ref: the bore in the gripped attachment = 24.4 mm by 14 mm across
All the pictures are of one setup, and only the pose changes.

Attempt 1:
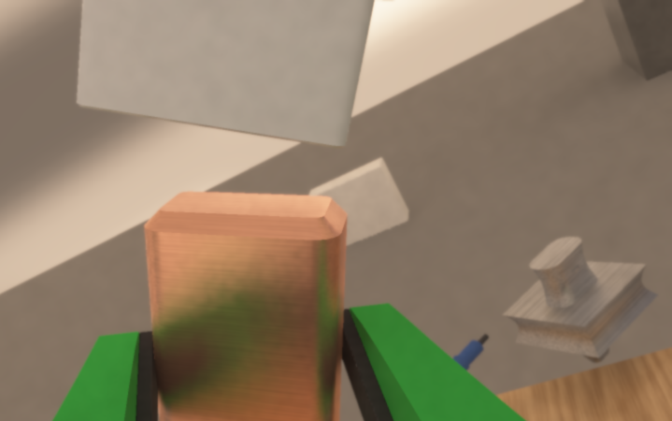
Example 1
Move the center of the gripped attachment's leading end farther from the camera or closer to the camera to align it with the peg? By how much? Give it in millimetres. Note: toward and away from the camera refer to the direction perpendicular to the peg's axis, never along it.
11.4 mm closer
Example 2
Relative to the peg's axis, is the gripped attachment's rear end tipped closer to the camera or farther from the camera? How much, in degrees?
1° farther
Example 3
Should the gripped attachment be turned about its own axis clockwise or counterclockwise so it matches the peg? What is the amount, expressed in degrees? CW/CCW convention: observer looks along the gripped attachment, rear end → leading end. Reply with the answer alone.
7° clockwise
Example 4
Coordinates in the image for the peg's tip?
(246, 203)
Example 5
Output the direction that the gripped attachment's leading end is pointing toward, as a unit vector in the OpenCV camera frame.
[-0.14, 0.92, 0.36]

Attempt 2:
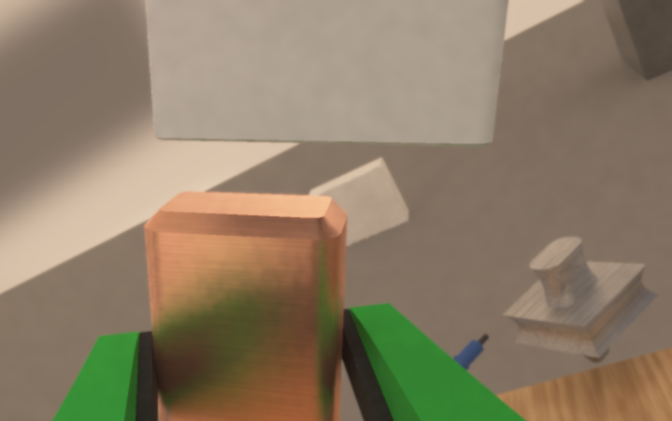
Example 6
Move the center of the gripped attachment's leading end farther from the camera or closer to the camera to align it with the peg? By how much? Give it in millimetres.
4.1 mm farther
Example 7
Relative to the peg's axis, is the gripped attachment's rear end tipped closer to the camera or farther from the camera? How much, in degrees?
0°
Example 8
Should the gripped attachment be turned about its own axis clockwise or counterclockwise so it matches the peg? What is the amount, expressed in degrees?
1° counterclockwise
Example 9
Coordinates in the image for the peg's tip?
(246, 203)
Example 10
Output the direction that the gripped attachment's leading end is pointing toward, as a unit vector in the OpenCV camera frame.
[0.03, 0.93, 0.37]

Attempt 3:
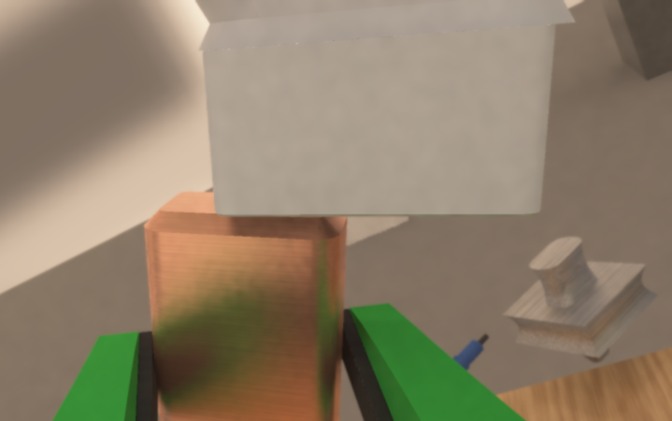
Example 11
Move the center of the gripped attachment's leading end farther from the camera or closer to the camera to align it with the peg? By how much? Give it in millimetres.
1.9 mm farther
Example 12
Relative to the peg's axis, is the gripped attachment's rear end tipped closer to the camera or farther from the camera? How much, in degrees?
2° farther
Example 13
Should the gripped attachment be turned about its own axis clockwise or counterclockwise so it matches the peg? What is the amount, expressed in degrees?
1° counterclockwise
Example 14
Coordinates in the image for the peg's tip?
(246, 203)
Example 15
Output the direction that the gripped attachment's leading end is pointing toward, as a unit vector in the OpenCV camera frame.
[0.07, 0.94, 0.33]

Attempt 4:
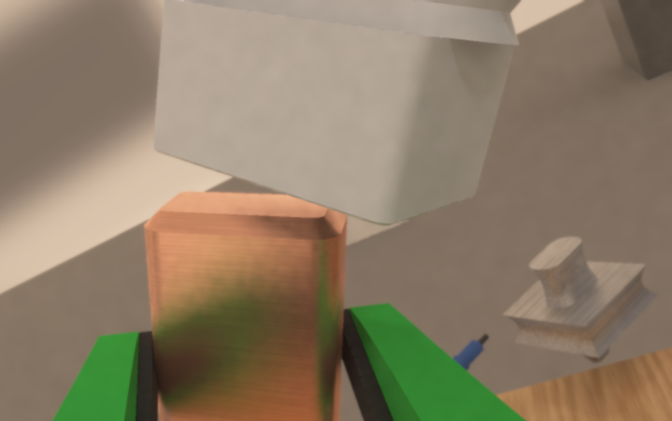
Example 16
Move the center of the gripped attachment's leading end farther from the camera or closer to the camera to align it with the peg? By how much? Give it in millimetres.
0.1 mm farther
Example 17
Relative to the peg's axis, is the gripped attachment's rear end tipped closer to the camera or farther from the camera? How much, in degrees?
1° closer
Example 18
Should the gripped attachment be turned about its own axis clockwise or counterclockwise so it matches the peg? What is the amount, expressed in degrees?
26° counterclockwise
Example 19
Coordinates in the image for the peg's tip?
(246, 203)
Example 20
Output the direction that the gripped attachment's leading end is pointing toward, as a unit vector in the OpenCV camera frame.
[-0.11, 0.91, 0.39]
